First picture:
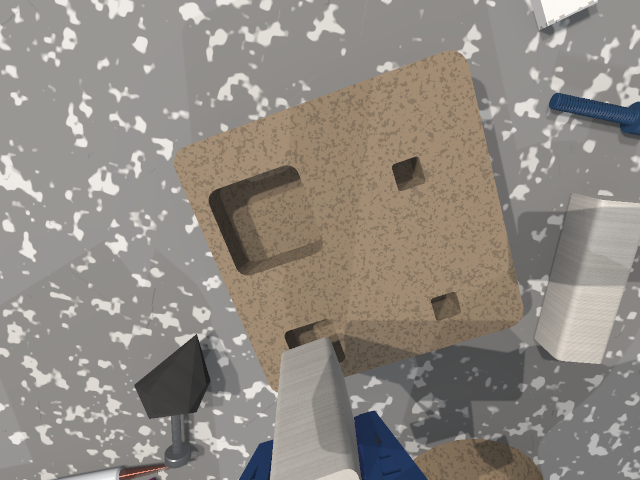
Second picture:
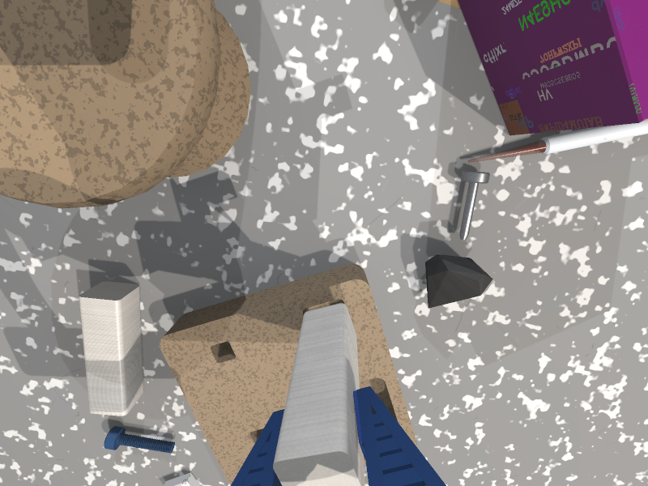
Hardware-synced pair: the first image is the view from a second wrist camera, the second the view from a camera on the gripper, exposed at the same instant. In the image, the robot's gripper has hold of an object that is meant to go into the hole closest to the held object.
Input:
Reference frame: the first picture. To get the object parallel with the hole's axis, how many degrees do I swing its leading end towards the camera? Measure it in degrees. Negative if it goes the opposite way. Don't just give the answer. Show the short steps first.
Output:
If it were straight, the object would be seen about 33° from end-on
It's seen about 27° from end-on
Its back end leans 33 - 27 = 6° closer to the camera, so its leading end points farther from the camera
Answer: 6

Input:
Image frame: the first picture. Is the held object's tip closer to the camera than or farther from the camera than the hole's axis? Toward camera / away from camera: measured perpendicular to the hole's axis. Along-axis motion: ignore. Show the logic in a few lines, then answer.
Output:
The first picture: leading end at [312, 367], hole at [315, 346]
The second picture: leading end at [330, 325], hole at [328, 322]
Let g be the gap along the axis, d the offset away from the first picture's camera, and s the offset to the right in the first picture
s ≈ -0.6 mm
In the first picture it looks 7.4 mm out along the axis: 0.51 g + 0.86 d = 7.4
In the second picture it looks 1.5 mm out along the axis: 0.48 g - 0.87 d - 0.07 s = 1.5
Solving: g = 9.0 mm, d = 3.3 mm
Answer: farther
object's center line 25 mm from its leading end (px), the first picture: [316, 406]
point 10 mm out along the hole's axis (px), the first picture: [314, 361]
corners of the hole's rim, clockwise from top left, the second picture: [301, 309], [342, 297], [354, 334], [314, 345]
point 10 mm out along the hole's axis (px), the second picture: [328, 333]
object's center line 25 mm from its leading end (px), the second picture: [327, 366]
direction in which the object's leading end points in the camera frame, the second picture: [0.06, -0.36, 0.93]
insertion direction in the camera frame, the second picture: [0.00, -0.26, 0.96]
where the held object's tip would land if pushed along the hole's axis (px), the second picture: [329, 315]
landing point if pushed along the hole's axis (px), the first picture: [313, 354]

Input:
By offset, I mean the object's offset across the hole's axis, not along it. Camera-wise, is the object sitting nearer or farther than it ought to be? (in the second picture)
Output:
nearer

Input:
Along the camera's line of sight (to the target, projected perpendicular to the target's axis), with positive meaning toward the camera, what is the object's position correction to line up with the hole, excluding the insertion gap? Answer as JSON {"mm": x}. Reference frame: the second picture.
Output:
{"mm": -3.2}
